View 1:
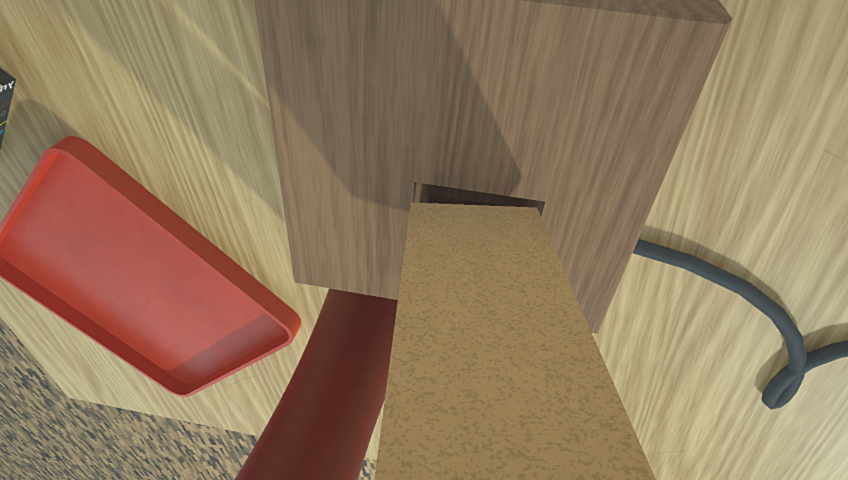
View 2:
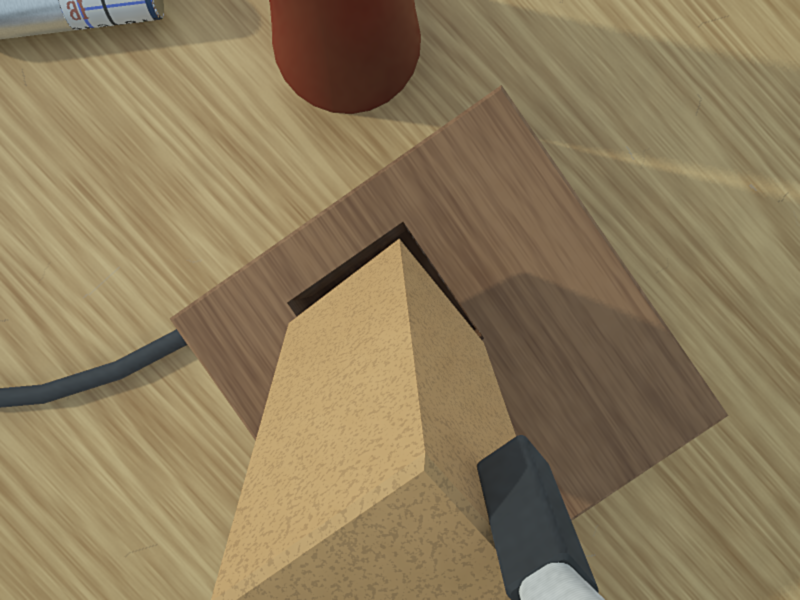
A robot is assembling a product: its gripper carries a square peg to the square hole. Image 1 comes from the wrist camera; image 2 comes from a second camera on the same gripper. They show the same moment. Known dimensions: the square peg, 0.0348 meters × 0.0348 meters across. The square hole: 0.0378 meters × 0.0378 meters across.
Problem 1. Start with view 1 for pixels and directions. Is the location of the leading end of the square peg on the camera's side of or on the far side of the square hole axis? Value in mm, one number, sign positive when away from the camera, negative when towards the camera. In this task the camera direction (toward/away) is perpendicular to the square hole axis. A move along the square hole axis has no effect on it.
-2.2

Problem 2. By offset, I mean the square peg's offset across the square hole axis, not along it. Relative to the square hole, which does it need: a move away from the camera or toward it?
away

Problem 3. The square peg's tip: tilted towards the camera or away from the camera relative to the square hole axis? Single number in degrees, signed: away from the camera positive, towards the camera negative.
16.7

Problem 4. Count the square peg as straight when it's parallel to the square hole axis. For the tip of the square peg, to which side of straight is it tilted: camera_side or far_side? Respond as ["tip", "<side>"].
["tip", "far_side"]

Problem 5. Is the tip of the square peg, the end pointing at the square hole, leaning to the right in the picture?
No

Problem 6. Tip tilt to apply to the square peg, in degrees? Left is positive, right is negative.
-6.9°

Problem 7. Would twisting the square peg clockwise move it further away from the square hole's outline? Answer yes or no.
No

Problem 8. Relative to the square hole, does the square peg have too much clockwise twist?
No.

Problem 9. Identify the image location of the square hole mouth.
[471, 241]

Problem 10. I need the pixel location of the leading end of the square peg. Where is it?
[469, 259]

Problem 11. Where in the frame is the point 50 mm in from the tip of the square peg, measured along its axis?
[481, 368]

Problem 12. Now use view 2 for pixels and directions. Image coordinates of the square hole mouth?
[385, 320]

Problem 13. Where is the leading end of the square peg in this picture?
[387, 331]

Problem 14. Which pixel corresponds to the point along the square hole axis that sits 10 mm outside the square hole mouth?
[383, 323]

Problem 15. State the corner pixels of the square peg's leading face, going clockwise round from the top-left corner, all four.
[296, 322], [398, 244], [476, 340], [377, 411]

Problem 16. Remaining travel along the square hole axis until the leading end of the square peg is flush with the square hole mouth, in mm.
10.6 mm

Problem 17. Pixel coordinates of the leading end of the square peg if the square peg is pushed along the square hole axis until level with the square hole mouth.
[389, 327]

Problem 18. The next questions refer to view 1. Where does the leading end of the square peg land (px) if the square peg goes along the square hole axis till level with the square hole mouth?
[473, 235]

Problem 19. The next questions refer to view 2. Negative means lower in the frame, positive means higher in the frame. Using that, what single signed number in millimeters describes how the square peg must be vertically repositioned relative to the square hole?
+1.9 mm
